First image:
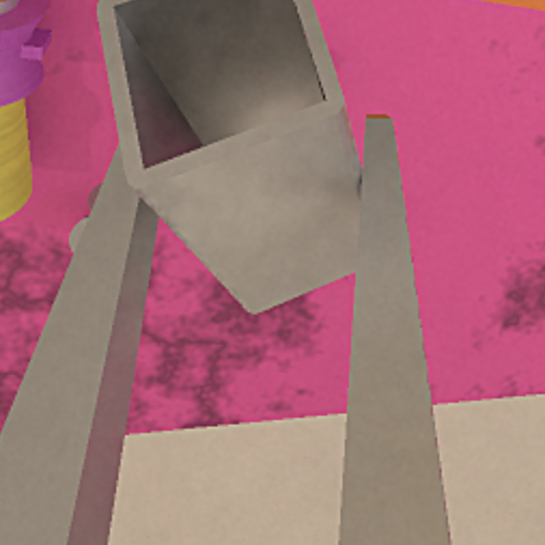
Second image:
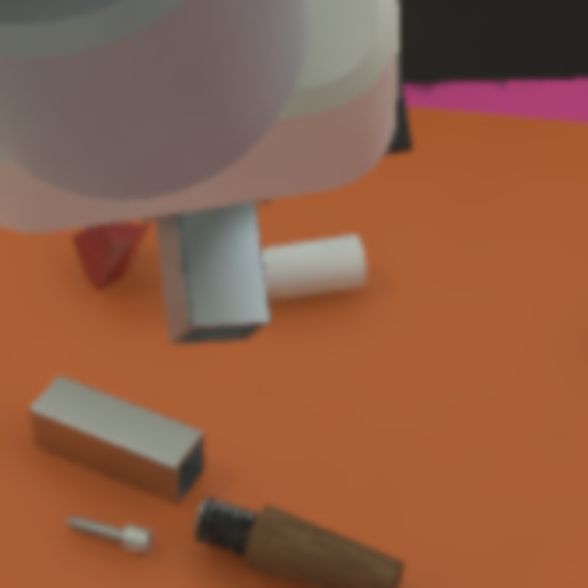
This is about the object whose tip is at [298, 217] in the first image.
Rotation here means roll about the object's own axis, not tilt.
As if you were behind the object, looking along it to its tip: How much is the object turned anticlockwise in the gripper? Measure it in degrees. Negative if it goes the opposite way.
22
